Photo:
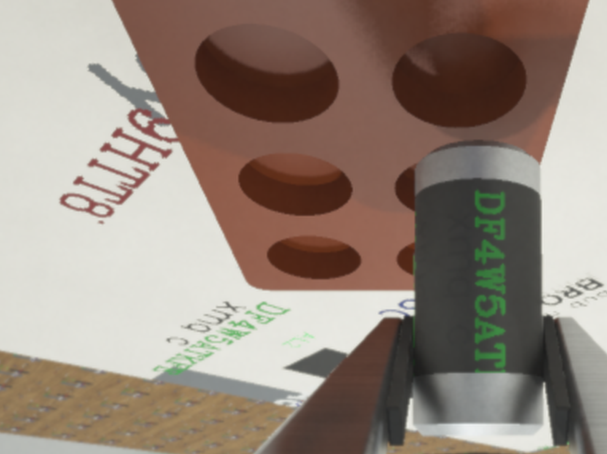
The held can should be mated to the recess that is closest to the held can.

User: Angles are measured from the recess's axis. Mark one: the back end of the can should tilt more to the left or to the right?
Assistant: right
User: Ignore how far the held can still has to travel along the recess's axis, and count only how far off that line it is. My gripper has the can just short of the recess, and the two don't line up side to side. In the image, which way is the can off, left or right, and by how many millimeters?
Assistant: Right, 3.0 mm
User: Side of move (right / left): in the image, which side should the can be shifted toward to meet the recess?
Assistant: Left
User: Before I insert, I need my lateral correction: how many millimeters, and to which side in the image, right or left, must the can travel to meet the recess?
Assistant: 3.0 mm, left
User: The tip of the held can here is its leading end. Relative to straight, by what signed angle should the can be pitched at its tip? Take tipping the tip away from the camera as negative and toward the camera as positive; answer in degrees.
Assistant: -14°
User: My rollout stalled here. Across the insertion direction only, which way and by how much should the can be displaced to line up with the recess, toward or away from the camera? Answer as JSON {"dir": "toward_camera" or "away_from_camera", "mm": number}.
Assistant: {"dir": "toward_camera", "mm": 9.8}
